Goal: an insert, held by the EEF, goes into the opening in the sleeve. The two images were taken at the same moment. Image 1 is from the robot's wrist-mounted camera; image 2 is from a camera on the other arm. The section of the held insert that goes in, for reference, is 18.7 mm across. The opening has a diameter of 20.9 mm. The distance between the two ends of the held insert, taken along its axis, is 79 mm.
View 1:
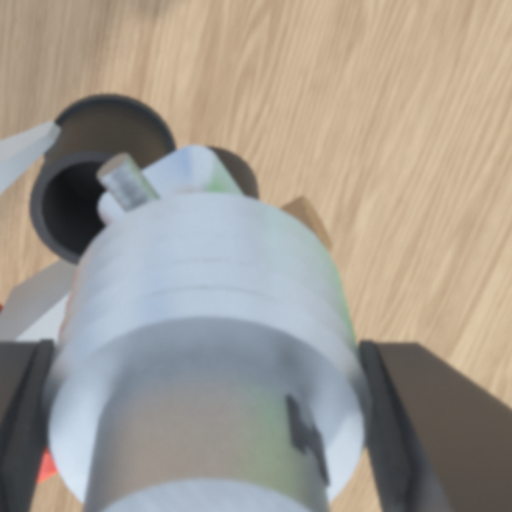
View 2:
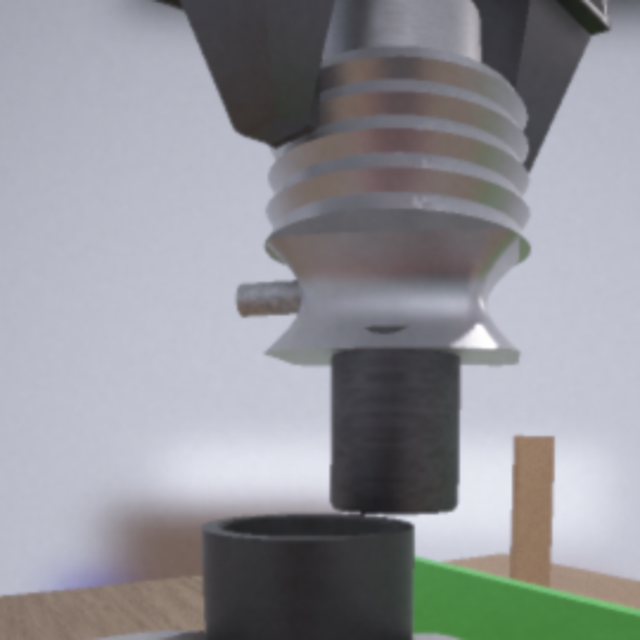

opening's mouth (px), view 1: (97,212)
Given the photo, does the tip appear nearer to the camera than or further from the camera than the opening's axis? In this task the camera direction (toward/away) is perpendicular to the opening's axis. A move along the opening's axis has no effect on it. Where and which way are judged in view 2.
further
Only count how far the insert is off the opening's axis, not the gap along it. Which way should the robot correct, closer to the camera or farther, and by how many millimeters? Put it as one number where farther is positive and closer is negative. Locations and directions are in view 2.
-18.0 mm
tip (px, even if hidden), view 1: (207,190)
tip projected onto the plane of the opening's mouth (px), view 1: (207,190)
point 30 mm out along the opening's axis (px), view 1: (72,308)
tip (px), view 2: (394,508)
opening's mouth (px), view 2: (307,524)
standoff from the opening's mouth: 0.2 mm
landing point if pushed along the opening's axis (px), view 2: (394,509)
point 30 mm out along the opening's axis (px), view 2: (310,272)
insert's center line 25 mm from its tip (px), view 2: (396,336)
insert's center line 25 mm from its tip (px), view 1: (207,264)
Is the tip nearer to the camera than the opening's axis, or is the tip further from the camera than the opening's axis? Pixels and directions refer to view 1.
nearer
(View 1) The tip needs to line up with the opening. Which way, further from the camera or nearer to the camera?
further
